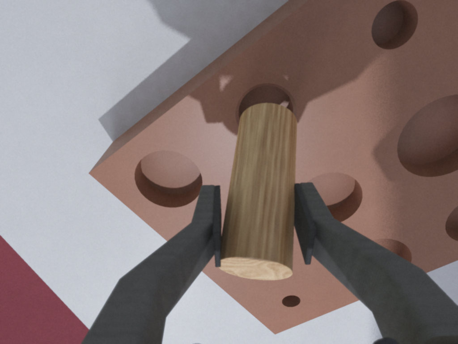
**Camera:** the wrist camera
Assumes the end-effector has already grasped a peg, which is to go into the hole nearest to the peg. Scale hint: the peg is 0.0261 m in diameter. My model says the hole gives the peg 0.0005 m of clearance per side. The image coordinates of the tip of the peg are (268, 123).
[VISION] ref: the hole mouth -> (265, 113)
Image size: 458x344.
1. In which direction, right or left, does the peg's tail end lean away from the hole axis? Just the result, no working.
left
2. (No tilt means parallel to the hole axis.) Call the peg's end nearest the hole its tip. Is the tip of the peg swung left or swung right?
It's swung right.
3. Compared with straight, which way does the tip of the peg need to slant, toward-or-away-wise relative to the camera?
Away from the camera
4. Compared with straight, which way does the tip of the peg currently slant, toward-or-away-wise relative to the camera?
Toward the camera
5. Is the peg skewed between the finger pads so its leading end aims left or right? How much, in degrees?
right, 9 degrees
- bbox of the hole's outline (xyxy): [238, 86, 293, 138]
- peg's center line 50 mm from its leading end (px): (258, 224)
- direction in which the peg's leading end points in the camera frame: [0.13, -0.84, 0.52]
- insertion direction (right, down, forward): [0.01, -0.53, 0.85]
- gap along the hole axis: 12.0 mm
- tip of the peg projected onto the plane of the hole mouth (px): (266, 114)
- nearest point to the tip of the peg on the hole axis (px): (268, 123)
